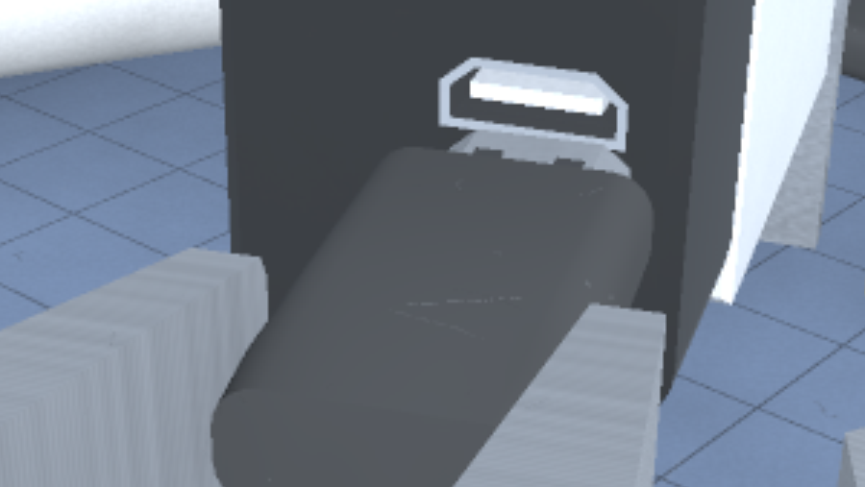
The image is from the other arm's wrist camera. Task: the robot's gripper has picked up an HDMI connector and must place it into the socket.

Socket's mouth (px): (532, 101)
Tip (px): (540, 162)
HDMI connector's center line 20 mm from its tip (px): (475, 281)
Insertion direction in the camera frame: [0.29, -0.48, 0.83]
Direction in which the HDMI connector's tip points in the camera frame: [0.25, -0.49, 0.84]
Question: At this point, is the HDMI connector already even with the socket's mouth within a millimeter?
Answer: No
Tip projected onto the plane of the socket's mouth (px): (577, 106)
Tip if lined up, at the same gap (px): (492, 157)
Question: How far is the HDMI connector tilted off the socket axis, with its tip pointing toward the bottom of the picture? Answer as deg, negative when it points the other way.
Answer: 0
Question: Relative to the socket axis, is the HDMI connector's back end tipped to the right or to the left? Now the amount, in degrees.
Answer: 3° right
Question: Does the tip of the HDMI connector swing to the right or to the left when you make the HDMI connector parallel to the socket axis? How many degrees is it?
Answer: 3° right
